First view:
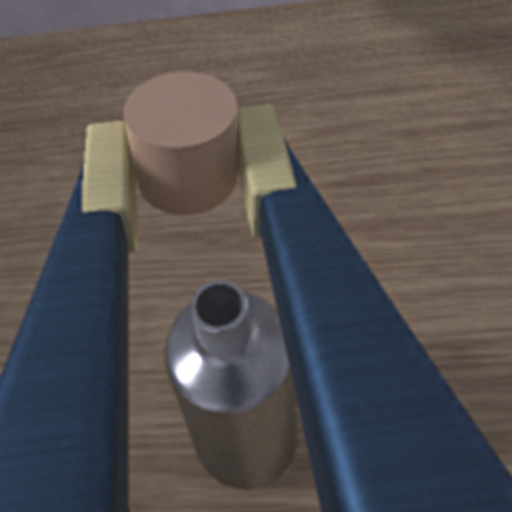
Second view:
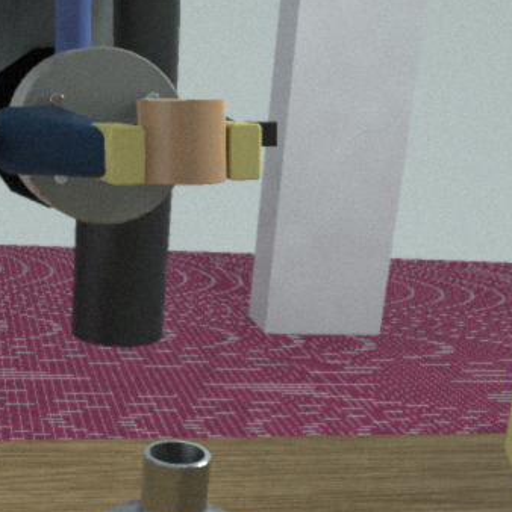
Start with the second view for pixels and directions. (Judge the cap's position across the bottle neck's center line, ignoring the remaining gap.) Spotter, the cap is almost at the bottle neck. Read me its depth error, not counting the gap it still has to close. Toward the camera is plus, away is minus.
-12.9 mm
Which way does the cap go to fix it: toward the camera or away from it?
Toward the camera, 12.9 mm.
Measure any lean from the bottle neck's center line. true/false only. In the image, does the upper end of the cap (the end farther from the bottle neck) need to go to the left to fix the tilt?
false
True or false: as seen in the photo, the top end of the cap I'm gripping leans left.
True
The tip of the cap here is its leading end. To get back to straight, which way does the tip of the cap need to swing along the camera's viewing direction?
Away from the camera
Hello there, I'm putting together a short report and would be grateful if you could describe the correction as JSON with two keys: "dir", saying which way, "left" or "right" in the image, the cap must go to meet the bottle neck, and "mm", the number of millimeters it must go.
{"dir": "right", "mm": 4.3}
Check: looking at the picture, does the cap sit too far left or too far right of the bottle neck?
Too far left
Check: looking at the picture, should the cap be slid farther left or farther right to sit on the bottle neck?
Farther right
